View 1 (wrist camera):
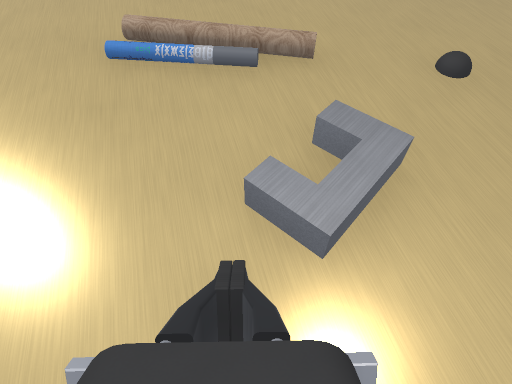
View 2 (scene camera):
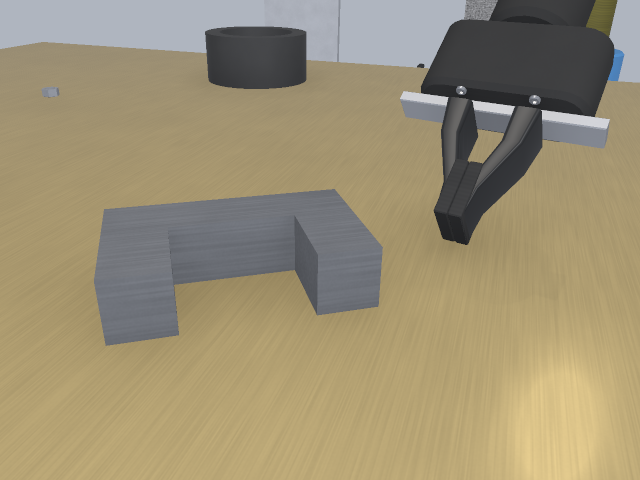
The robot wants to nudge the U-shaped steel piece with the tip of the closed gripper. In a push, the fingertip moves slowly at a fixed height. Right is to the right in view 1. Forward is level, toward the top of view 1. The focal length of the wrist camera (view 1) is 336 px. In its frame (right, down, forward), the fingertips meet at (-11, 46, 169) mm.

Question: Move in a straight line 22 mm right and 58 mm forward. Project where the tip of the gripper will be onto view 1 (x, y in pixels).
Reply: (273, 194)

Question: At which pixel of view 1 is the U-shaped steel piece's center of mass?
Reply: (336, 174)

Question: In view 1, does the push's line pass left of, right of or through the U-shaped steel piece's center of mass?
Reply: Left of it

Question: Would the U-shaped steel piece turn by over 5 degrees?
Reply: Yes.
